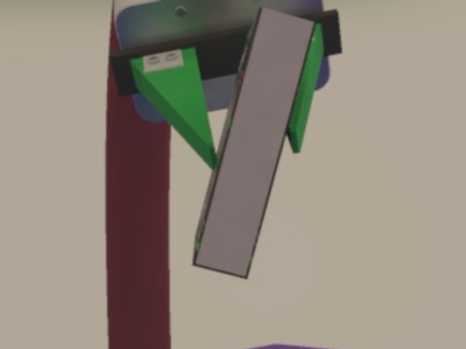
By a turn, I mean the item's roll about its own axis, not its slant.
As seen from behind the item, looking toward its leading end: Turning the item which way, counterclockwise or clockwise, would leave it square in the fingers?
clockwise
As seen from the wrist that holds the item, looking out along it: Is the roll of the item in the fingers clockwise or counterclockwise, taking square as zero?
counterclockwise
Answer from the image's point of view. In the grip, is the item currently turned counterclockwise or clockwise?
clockwise
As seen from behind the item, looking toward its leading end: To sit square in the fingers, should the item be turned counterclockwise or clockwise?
clockwise
